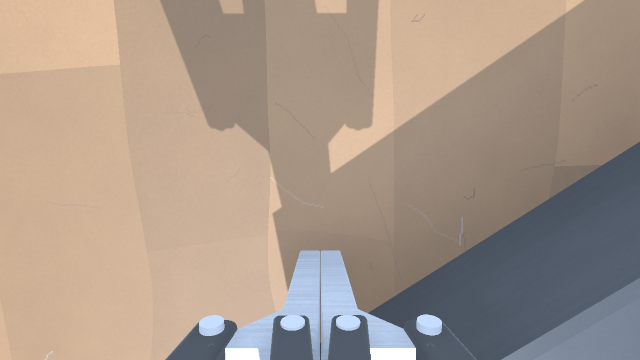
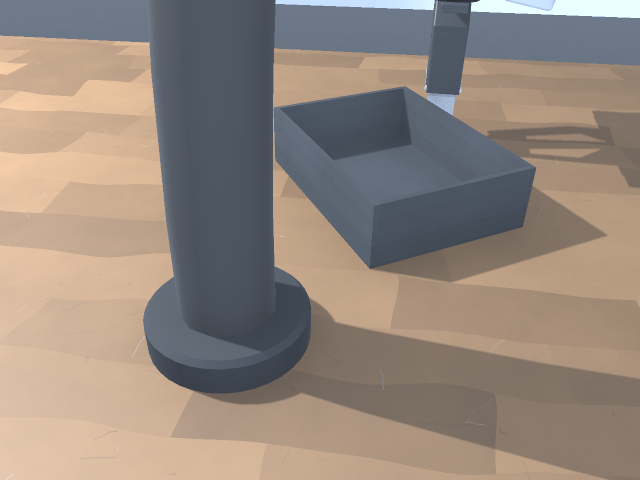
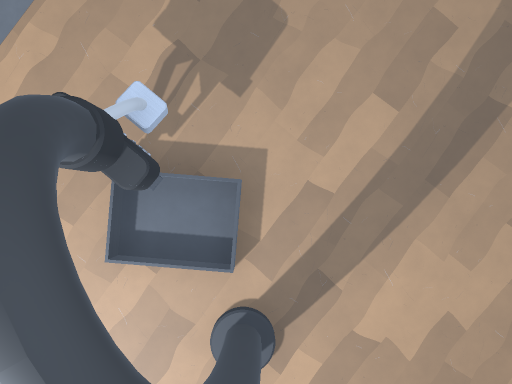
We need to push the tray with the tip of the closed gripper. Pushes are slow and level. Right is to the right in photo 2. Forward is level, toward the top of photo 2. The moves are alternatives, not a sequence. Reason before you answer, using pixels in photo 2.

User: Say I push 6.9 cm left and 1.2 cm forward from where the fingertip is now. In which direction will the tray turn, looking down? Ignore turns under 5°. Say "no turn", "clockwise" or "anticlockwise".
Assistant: Center of mass: [389, 172]
Path: [437, 130] to [359, 123]
Looking along the push, its line passes 9.7 cm right of the center of mass.
Pushing on the right turns it counterclockwise.
Answer: anticlockwise

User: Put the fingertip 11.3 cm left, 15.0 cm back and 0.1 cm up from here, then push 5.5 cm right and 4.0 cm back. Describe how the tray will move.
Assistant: Center of mass: [389, 172]
Path: [308, 217] to [394, 250]
Looking along the push, its line passes 8.4 cm right of the center of mass.
Pushing on the right turns it counterclockwise.
Answer: It slides, and turns counterclockwise by about 15° (seen from above).
